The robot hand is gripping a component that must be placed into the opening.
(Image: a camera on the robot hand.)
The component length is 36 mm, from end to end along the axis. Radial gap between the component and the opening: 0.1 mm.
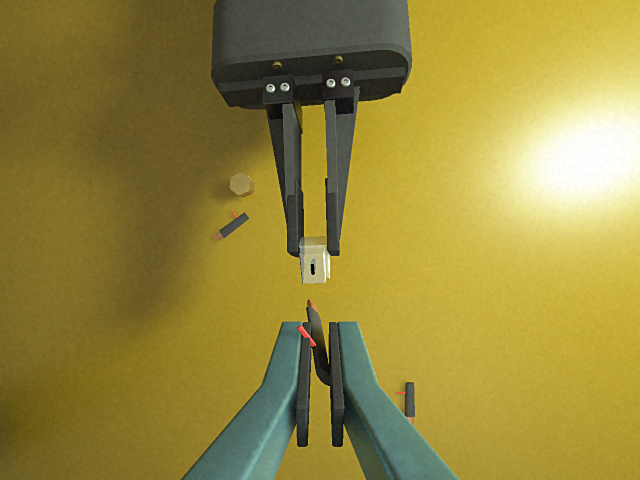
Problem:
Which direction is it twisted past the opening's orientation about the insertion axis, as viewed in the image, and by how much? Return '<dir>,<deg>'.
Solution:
counterclockwise,27
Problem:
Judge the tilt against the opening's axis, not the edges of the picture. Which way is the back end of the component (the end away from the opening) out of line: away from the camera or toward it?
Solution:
Toward it
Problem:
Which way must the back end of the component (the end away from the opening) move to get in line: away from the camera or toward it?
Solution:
Away from the camera
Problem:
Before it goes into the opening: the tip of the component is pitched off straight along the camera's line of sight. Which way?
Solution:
Away from the lens
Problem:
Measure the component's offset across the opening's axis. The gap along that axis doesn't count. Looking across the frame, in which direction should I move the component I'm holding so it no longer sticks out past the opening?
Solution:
To the left.
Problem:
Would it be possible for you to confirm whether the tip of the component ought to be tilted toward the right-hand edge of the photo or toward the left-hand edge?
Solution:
It ought to be tilted toward the right-hand edge.
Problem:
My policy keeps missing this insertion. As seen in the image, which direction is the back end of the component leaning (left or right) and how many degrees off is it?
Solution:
Right, 10 degrees
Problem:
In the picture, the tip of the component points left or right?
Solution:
left
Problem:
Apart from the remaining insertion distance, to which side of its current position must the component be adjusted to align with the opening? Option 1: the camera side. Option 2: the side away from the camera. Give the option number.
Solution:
2
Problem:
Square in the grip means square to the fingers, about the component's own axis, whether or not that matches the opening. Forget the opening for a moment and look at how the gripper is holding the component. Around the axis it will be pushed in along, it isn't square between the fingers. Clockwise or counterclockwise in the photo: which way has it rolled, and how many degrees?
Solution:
counterclockwise, 31 degrees
